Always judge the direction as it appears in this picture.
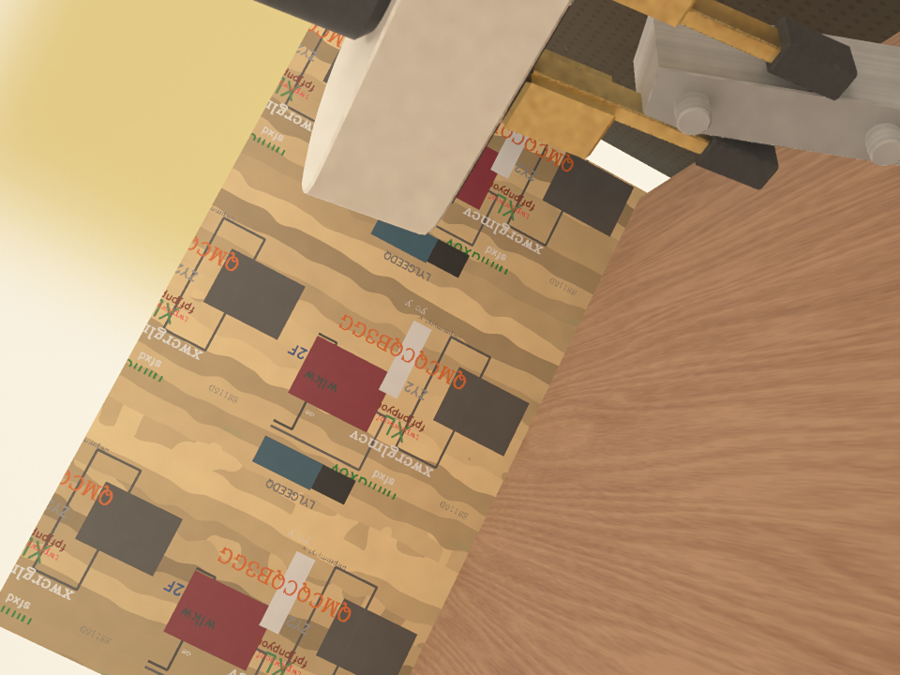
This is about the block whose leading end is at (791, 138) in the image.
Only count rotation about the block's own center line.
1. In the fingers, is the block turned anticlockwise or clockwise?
Anticlockwise
